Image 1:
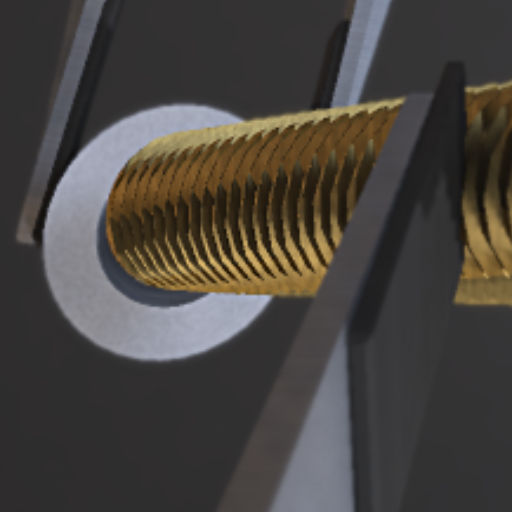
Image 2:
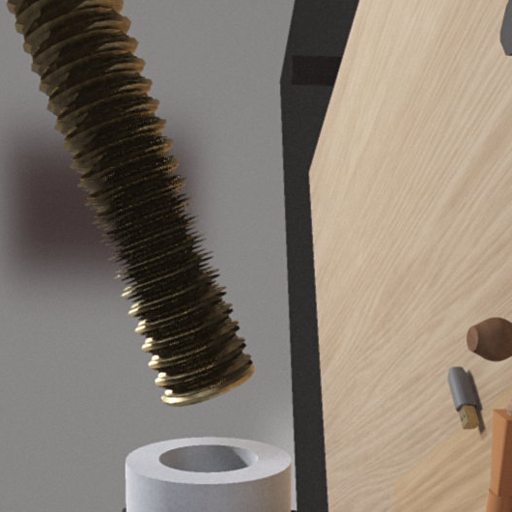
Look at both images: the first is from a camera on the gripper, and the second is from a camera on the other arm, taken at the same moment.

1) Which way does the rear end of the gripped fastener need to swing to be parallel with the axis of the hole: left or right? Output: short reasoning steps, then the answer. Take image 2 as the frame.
Leading end at [210, 387]
50 mm back along its center line: [117, 140]
If it were straight, that would be at [208, 127]
The difference has a component of 89.9 px left
At about 5.32 px/mm, that's 89.9 / 5.32 = 16.9 mm
Its rear end leans asin(16.9 / 50) = 20° that way, so its leading end points right
Answer: Right
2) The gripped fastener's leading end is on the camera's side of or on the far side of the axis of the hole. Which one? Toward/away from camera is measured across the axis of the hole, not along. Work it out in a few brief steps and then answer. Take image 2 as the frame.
Leading end at [210, 387], hole at [208, 457]
Gap along the axis ≈ 15.0 mm
Pushed straight in, it lands at [210, 461]
Its miss has a component of 3.6 px towards the camera
Scale that way ≈ 1.4 px/mm
Offset = 3.6 / 1.4 = 2.6 mm
Answer: Camera's side
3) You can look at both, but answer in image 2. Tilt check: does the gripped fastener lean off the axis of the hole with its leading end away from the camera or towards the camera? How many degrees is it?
5 degrees away
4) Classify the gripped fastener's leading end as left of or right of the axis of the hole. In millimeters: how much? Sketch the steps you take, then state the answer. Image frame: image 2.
Leading end at [210, 387], hole at [208, 457]
Gap along the axis ≈ 15.0 mm
Pushed straight in, it lands at [210, 461]
Its miss has a component of 2.2 px right
Scale that way ≈ 4.94 px/mm
Offset = 2.2 / 4.94 = 0.4 mm
Answer: 0.4 mm right
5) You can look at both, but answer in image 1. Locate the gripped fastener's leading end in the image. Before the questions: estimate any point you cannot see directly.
[177, 210]
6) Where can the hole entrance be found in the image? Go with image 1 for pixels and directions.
[173, 229]
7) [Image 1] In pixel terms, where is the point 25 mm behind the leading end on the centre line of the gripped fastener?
[258, 205]
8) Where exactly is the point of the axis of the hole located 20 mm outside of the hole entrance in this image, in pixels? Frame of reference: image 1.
[176, 231]
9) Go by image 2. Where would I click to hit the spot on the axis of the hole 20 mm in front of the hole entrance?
[207, 360]
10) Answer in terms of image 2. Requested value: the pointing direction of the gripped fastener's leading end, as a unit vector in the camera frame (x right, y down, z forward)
[0.35, 0.92, 0.16]
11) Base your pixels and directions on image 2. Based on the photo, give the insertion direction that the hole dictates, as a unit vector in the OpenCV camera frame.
[0.01, 1.00, 0.09]
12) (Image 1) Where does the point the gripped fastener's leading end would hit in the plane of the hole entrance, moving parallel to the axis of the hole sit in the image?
[175, 209]
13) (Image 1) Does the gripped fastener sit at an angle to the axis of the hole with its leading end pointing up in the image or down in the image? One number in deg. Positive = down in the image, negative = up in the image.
+1
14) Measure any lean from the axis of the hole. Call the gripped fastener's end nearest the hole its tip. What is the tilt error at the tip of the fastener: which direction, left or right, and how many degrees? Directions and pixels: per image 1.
Left, 20°
